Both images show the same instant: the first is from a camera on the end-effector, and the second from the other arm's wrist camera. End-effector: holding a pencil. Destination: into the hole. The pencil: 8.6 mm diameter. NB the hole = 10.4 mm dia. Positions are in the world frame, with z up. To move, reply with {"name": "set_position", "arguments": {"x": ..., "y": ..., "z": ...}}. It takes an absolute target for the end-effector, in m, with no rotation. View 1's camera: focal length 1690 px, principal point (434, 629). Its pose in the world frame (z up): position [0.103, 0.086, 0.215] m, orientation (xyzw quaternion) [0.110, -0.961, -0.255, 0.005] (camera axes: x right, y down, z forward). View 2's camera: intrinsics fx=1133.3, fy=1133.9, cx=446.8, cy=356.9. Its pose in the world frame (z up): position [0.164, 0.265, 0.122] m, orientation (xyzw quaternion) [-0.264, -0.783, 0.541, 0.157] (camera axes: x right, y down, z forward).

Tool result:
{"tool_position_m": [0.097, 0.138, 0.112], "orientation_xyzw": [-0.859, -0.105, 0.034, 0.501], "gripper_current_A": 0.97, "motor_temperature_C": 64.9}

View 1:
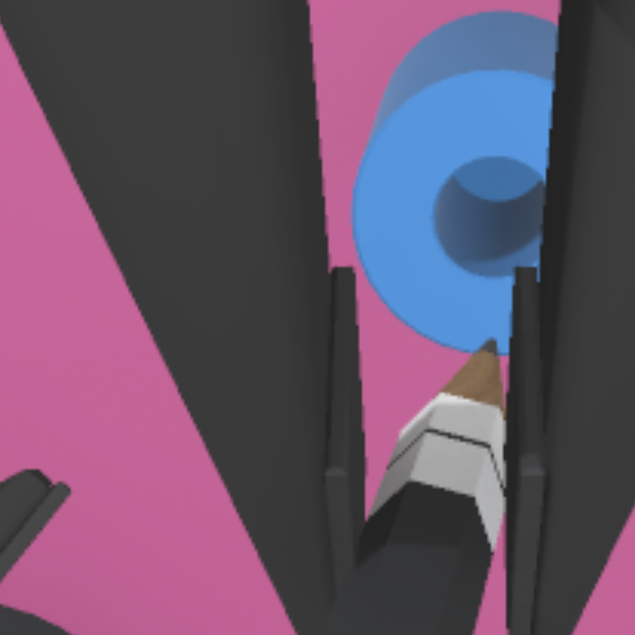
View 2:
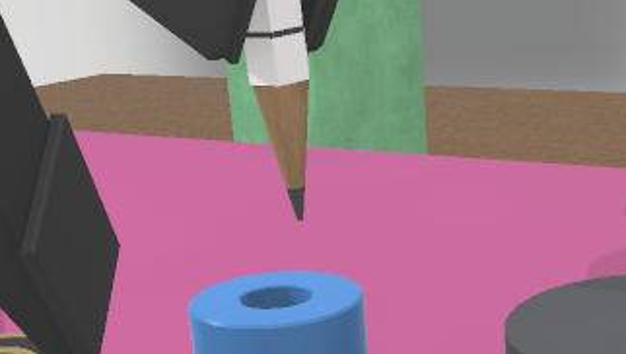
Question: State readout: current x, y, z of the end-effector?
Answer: [0.097, 0.138, 0.112]

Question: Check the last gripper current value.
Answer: 0.97 A

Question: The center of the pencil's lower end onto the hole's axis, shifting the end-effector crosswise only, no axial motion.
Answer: {"name": "set_position", "arguments": {"x": 0.098, "y": 0.131, "z": 0.112}}
